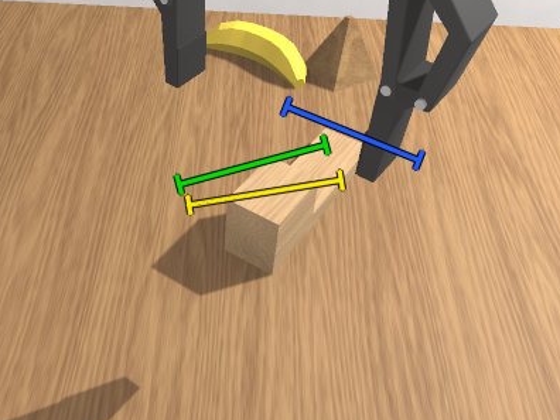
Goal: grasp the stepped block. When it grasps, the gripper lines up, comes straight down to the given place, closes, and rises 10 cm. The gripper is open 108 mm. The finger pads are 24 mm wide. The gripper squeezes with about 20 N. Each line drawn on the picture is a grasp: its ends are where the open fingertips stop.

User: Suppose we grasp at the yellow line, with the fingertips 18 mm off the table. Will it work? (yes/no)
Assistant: no
